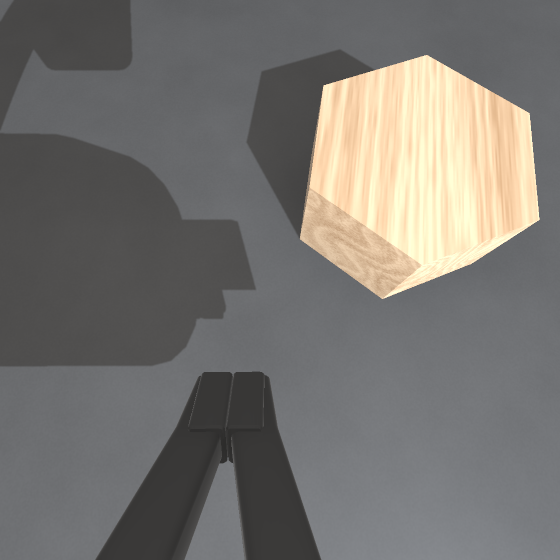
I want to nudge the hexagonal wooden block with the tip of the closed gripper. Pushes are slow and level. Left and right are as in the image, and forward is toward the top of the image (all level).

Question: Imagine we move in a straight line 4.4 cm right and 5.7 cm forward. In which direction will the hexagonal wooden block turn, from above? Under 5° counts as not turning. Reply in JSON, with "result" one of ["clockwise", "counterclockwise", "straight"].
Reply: {"result": "straight"}
